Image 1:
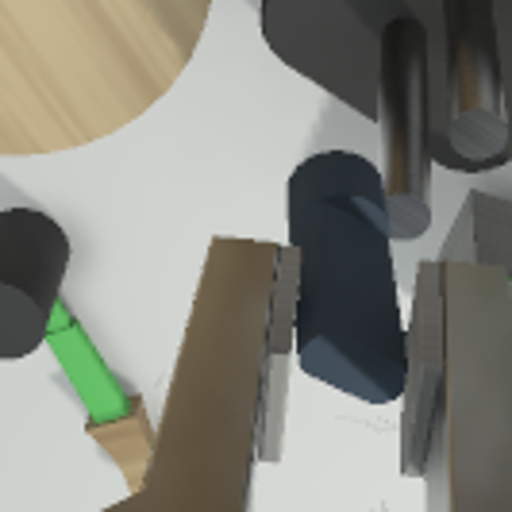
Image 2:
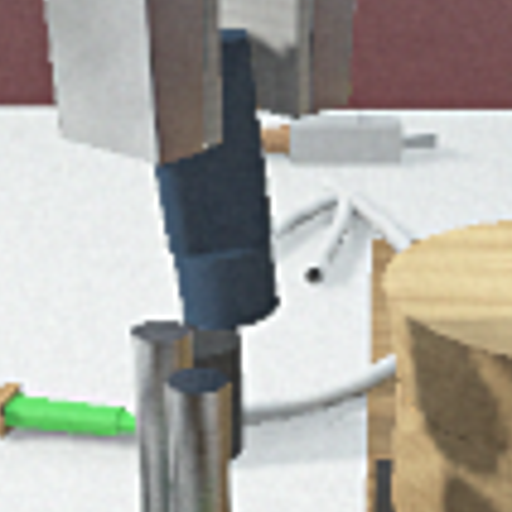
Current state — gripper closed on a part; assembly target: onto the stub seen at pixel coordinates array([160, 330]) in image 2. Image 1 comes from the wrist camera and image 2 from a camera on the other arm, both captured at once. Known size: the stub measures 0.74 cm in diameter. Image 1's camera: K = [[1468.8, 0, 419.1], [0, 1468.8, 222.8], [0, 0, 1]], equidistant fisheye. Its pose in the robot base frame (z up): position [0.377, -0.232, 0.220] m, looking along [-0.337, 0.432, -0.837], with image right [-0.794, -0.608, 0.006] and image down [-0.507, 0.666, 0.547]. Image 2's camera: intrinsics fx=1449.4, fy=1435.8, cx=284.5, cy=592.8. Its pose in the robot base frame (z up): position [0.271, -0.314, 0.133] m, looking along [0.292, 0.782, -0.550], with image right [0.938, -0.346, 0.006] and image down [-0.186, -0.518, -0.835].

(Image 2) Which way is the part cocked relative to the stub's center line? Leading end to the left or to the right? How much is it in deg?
7.1 degrees right
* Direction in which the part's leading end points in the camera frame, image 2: [0.11, 0.80, 0.59]
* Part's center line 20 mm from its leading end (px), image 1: (345, 290)
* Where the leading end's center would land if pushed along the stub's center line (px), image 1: (335, 185)

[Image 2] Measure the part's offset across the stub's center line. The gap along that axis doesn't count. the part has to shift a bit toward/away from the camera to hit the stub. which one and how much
toward, 4.1 mm

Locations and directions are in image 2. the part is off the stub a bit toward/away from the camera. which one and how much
away, 4.1 mm
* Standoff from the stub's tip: 0.9 mm
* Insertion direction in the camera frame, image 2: [-0.01, 0.83, 0.55]
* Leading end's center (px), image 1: (334, 189)
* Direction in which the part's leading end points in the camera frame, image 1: [-0.11, -0.61, 0.79]
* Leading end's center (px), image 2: (231, 310)
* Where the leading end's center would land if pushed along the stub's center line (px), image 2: (231, 316)
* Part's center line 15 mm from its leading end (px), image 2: (214, 197)
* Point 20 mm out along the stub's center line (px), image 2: (153, 173)
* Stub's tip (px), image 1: (403, 217)

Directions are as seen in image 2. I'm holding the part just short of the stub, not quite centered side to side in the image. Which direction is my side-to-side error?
Rightward.

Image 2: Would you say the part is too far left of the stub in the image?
No
